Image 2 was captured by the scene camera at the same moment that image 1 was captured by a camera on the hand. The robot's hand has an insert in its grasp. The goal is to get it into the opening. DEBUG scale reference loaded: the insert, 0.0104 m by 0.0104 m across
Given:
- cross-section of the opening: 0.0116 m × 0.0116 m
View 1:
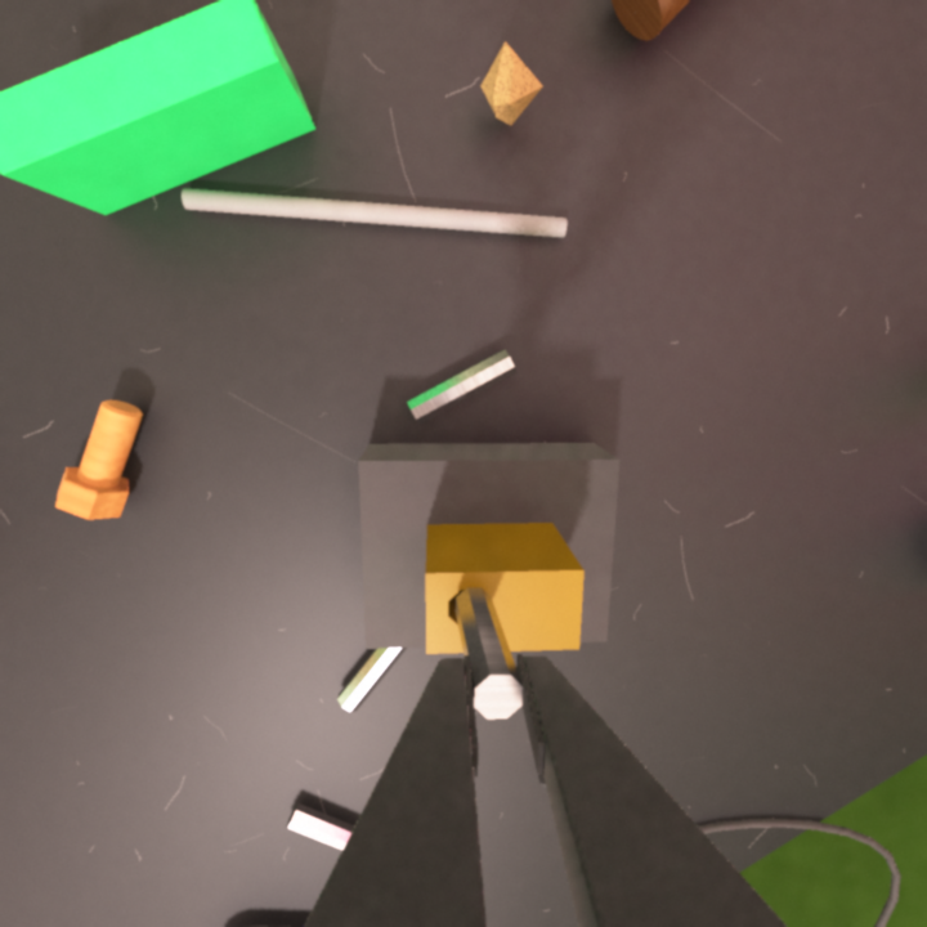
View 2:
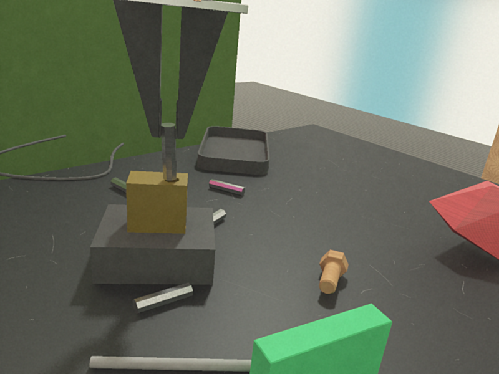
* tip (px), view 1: (473, 604)
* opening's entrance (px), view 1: (468, 608)
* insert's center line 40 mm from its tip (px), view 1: (495, 685)
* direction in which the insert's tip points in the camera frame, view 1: [-0.12, -0.20, 0.97]
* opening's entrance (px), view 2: (171, 179)
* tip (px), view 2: (170, 177)
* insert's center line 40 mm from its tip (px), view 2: (168, 129)
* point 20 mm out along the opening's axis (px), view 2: (172, 156)
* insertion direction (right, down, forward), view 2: [-0.09, 0.91, 0.40]
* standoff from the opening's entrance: 2 mm
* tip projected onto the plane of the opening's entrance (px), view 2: (170, 180)
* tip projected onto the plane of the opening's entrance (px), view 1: (472, 600)
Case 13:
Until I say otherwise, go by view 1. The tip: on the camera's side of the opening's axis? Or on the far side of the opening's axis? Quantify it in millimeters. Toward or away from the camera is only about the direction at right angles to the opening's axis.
camera's side, 2 mm
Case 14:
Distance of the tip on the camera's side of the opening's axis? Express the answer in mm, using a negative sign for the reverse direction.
+2
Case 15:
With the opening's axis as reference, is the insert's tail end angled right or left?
right
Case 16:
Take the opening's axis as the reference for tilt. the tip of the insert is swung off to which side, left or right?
left
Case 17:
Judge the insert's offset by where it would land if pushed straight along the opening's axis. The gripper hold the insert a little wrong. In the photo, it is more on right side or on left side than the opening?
Right side
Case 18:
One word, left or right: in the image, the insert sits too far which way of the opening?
right
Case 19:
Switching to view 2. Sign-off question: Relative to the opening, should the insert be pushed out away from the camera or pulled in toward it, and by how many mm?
Out away from the camera, 3 mm
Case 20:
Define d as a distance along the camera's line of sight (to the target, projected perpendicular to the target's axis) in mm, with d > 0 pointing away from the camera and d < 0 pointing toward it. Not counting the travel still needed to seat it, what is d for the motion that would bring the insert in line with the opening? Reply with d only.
3
